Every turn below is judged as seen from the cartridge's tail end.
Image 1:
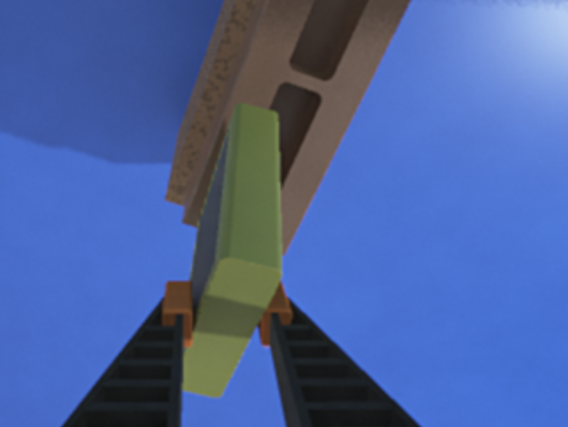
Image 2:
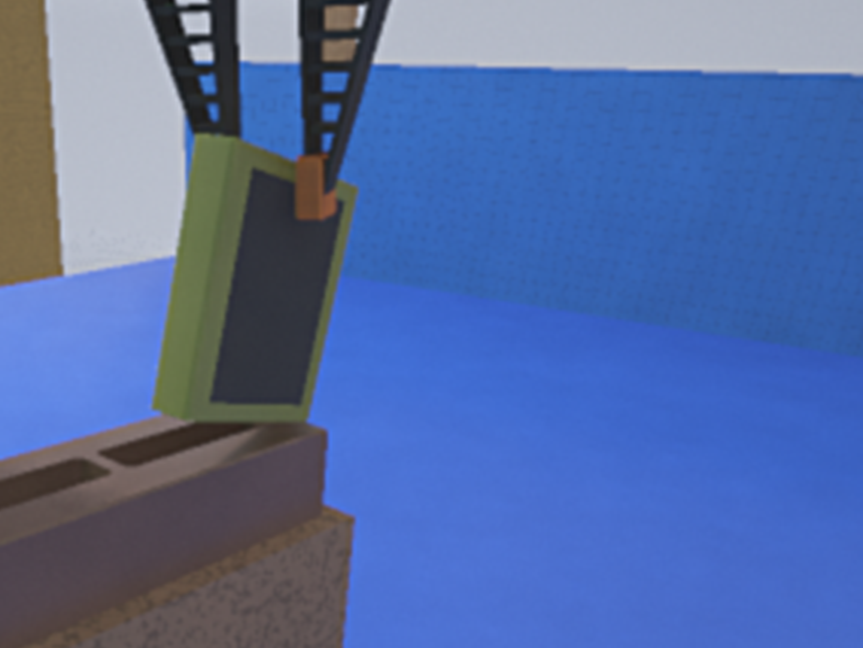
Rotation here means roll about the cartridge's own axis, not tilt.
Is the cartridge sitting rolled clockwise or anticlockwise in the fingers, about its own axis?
clockwise
